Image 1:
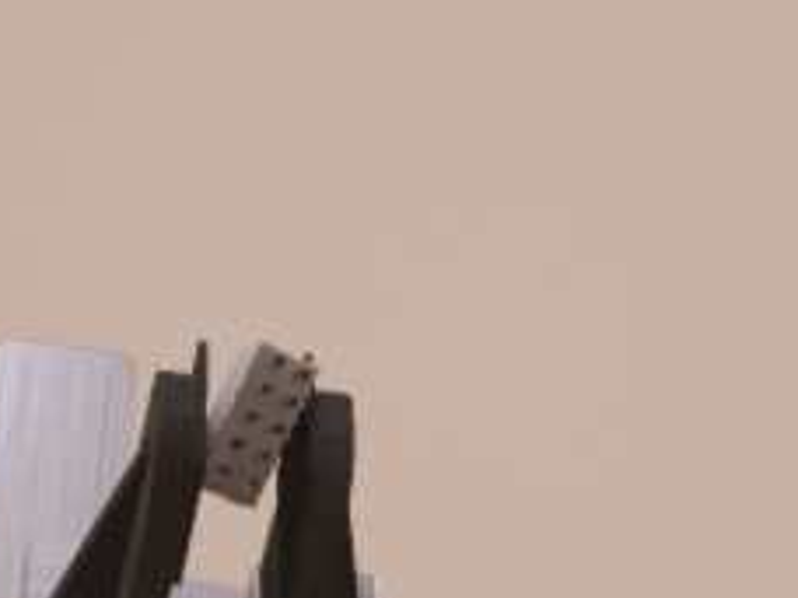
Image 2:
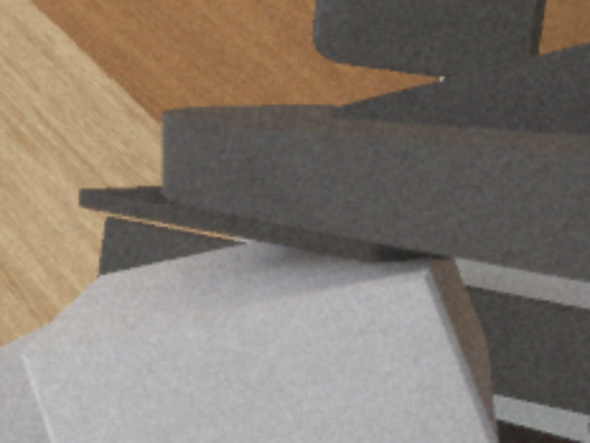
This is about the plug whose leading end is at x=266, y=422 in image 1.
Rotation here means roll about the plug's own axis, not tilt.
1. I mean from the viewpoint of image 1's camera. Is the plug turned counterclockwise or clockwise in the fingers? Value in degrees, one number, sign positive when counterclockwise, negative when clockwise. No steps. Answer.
-19
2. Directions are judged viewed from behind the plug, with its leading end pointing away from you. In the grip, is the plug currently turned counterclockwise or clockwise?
counterclockwise
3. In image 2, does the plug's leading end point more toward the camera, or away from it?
away
